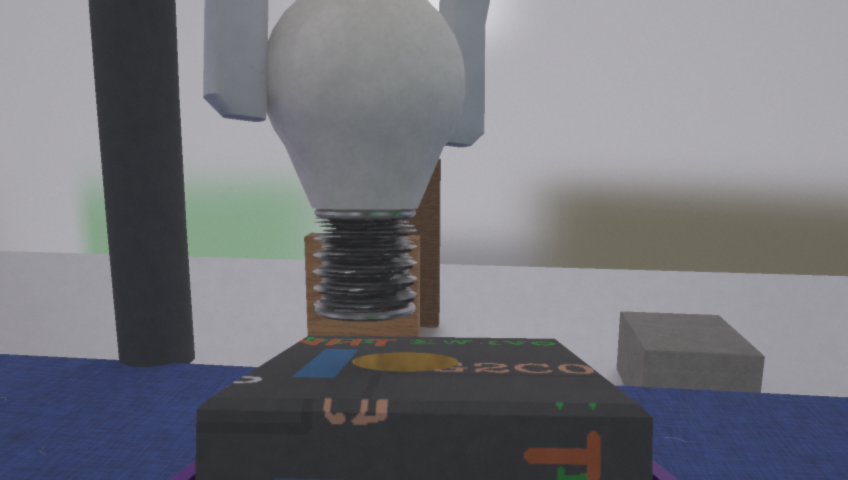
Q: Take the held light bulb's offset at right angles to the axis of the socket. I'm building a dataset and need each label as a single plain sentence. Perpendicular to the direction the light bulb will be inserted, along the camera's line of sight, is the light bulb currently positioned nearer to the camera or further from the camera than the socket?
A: It is positioned nearer to the camera.

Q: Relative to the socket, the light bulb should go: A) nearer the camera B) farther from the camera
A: B

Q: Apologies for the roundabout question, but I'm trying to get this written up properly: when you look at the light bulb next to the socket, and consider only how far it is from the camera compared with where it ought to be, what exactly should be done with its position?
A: Move it farther from the camera

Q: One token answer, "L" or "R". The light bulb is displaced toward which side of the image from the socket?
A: L

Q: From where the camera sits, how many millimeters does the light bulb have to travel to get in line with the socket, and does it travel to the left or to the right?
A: 5.6 mm, to the right

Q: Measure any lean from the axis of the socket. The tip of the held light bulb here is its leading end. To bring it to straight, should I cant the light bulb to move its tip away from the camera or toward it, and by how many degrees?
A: Tip toward the camera, 5°

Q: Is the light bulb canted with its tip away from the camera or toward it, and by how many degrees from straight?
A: Tip away from the camera, 5°
